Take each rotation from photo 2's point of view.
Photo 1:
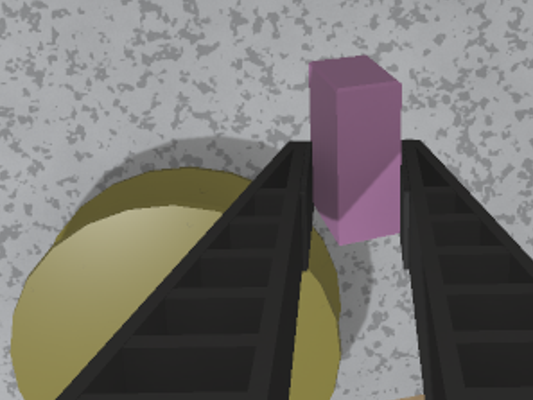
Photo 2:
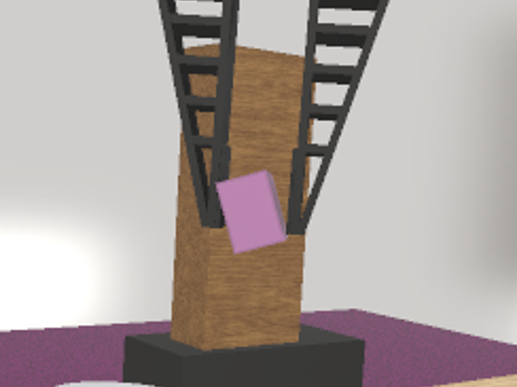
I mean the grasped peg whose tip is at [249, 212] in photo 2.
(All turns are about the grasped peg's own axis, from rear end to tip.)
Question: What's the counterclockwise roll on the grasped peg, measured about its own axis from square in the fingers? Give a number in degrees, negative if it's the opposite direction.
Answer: +20
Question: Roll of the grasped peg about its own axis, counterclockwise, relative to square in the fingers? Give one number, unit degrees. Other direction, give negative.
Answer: +20
